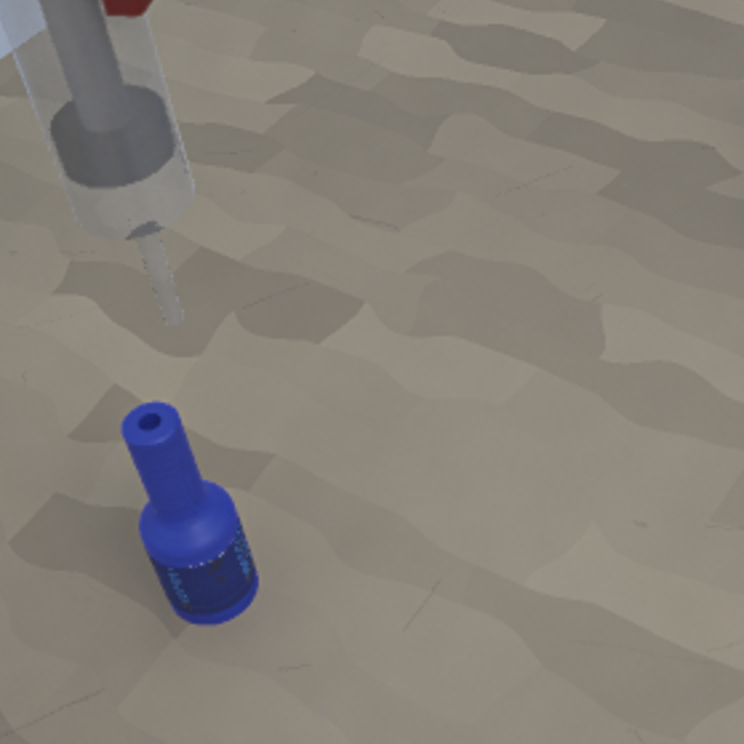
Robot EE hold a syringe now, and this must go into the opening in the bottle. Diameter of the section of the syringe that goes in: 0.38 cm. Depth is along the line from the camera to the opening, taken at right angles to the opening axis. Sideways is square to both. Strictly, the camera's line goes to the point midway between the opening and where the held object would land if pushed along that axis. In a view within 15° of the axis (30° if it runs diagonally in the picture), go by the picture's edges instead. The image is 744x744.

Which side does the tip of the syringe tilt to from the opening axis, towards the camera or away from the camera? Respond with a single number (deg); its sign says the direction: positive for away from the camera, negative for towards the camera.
0

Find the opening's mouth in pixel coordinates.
(149, 421)

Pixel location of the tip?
(174, 320)

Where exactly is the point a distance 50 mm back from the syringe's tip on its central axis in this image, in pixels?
(82, 42)

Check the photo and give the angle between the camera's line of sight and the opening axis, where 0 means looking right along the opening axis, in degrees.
46 deg

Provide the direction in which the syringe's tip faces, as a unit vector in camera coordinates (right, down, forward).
[0.10, 0.64, 0.76]

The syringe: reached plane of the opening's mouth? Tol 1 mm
No

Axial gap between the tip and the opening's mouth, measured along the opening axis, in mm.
21 mm

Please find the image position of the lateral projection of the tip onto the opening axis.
(116, 335)

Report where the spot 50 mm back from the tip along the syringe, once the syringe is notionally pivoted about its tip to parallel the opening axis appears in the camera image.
(82, 42)

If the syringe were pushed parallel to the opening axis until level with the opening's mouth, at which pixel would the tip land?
(203, 407)
